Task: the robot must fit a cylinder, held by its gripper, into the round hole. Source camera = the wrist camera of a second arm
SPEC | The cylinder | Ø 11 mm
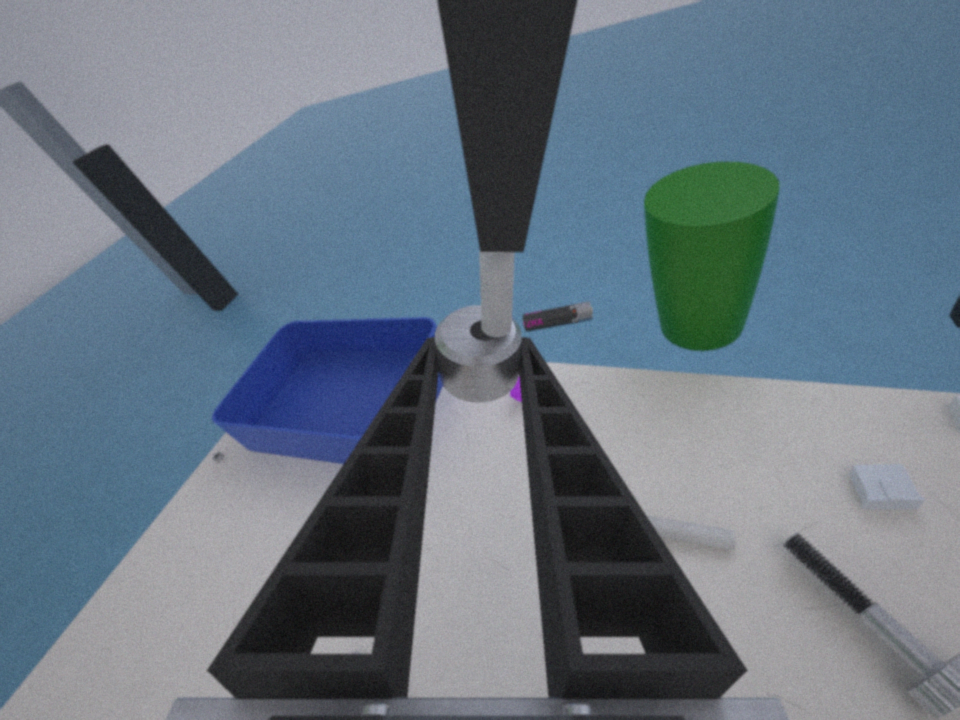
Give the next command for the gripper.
Shift the cylinder 4 mm to the left. Then slide it straight in.
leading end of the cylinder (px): [496, 328]
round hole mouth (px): [484, 330]
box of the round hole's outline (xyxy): [469, 319, 500, 340]
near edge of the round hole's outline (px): [484, 340]
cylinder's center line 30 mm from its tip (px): [496, 260]
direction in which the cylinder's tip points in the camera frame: [0.02, 0.68, 0.74]
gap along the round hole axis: 1 mm
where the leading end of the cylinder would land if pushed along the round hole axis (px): [496, 330]
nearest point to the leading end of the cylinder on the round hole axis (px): [484, 327]
